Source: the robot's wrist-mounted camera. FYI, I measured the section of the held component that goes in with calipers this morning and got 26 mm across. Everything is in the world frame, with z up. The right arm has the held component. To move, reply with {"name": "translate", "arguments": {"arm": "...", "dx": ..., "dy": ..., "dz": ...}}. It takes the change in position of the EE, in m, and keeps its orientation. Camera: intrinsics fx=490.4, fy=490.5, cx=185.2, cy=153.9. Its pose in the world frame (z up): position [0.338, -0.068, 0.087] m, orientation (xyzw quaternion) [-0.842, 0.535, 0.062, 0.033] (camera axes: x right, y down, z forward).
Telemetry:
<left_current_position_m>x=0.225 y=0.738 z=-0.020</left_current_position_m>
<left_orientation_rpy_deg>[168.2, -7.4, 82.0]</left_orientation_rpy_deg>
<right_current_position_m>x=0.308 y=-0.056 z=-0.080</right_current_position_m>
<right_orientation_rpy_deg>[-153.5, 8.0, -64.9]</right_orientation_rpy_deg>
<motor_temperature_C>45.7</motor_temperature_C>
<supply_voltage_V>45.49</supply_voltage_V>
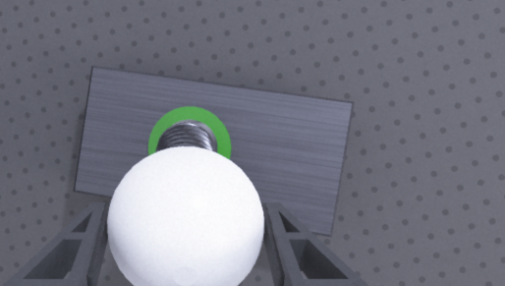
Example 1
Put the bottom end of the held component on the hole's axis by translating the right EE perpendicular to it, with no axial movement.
{"name": "translate", "arguments": {"arm": "right", "dx": 0.000, "dy": 0.000, "dz": 0.000}}
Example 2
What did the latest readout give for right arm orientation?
[-153.5, 8.0, -64.9]
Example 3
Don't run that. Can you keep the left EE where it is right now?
{"name": "translate", "arguments": {"arm": "left", "dx": 0.000, "dy": 0.000, "dz": 0.000}}
